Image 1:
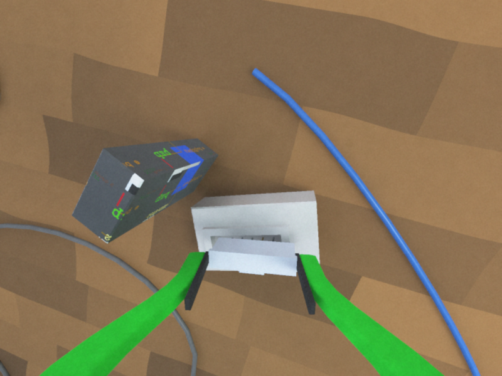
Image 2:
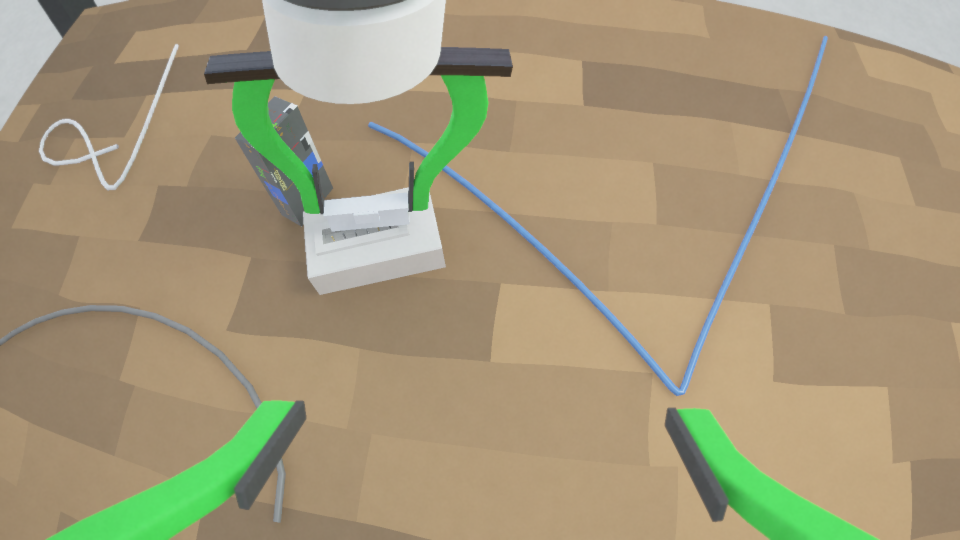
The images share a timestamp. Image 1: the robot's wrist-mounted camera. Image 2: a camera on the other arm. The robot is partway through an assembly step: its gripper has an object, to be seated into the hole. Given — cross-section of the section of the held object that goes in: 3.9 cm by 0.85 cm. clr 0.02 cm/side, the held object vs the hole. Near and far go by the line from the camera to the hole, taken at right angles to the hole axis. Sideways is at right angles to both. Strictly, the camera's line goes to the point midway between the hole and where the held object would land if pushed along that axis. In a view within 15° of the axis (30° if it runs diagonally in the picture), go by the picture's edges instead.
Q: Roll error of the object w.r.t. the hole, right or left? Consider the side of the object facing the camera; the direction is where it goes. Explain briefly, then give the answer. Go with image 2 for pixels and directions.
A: Across its leading end, its midline runs from (332, 224) to (409, 217)
Matched to the hole, that would run from (332, 228) to (408, 213)
So it's rolled about 7° left
Final answer: Left
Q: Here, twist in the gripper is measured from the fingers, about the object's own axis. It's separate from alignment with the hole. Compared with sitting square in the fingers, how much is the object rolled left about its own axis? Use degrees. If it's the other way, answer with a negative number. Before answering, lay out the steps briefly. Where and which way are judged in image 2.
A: Across its leading end, its midline runs from (332, 224) to (409, 217)
Square in the fingers, that would run from (332, 224) to (409, 217)
So it's rolled about 0°
Final answer: 0
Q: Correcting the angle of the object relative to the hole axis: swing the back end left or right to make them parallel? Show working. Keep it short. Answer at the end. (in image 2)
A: Leading end at (370, 220)
10 mm back along its center line: (367, 209)
If it were straight, that would be at (366, 210)
The difference has a component of 1.0 px right
At about 2.08 px/mm, that's 1.0 / 2.08 = 0.5 mm
Its back end leans asin(0.5 / 10) = 3° that way, so its leading end points left
Final answer: Left
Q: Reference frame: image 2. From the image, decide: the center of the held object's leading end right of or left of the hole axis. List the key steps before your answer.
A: Leading end at (370, 220), hole at (359, 228)
Gap along the axis ≈ 4.7 mm
Pushed straight in, it lands at (372, 225)
Its miss has a component of 12.8 px right
Scale that way ≈ 1.98 px/mm
Offset = 12.8 / 1.98 = 6.5 mm
Final answer: Right
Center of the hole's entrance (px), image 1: (245, 242)
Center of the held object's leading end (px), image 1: (255, 247)
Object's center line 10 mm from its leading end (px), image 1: (252, 257)
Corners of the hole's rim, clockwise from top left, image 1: (210, 236), (280, 234), (282, 250), (212, 250)
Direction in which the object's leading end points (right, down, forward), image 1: [0.16, -0.24, 0.96]
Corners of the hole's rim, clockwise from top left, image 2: (321, 229), (396, 212), (398, 227), (323, 244)
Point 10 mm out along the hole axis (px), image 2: (355, 218)
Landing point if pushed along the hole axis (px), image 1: (257, 243)
